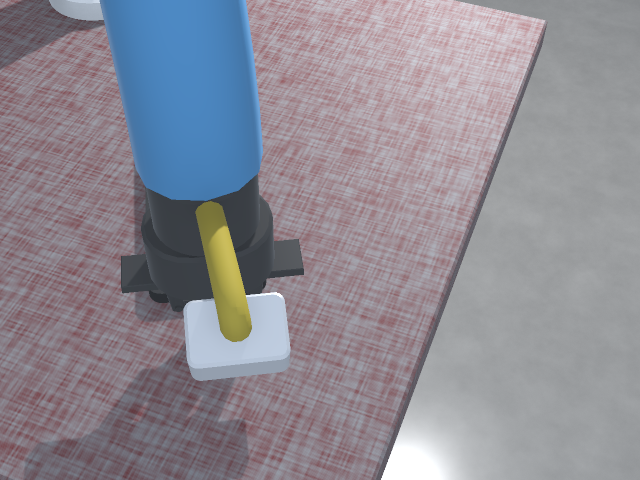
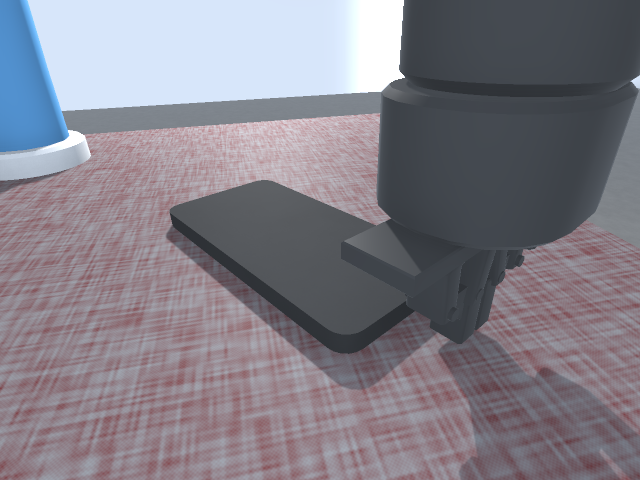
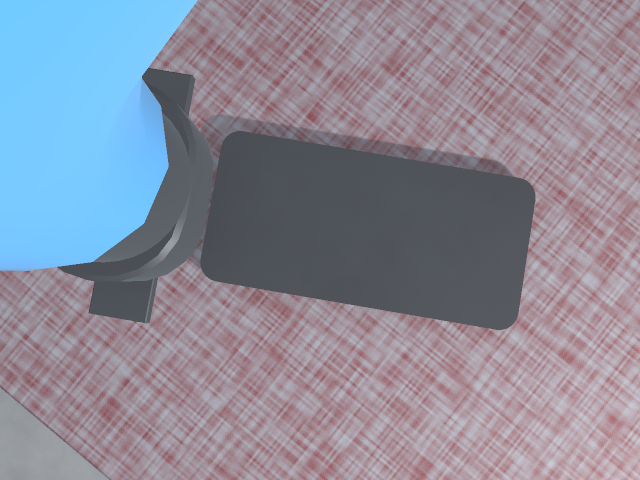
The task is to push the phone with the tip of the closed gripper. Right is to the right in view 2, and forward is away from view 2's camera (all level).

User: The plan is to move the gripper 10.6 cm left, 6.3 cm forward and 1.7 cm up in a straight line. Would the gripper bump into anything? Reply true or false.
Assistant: true
